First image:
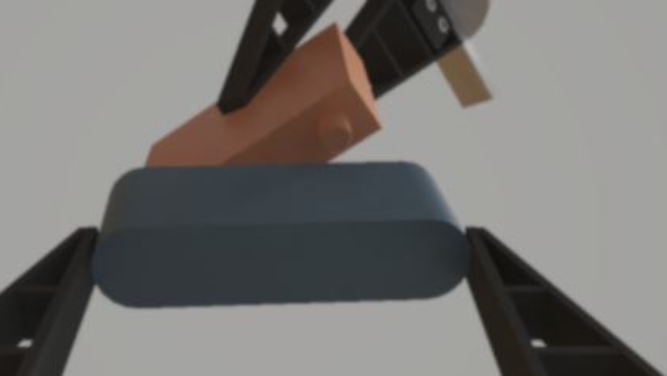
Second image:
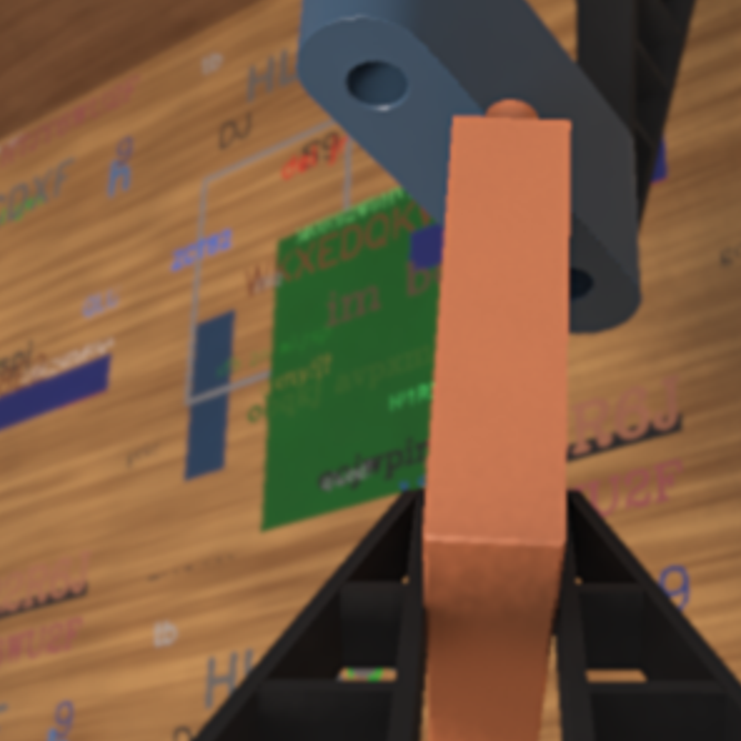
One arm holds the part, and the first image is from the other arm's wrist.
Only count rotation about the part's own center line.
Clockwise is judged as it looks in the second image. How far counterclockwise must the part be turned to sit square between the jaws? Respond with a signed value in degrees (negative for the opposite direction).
1
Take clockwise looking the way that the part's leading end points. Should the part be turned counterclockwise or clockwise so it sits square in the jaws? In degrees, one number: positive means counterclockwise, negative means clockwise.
1
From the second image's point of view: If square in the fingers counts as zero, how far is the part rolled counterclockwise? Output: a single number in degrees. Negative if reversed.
-1
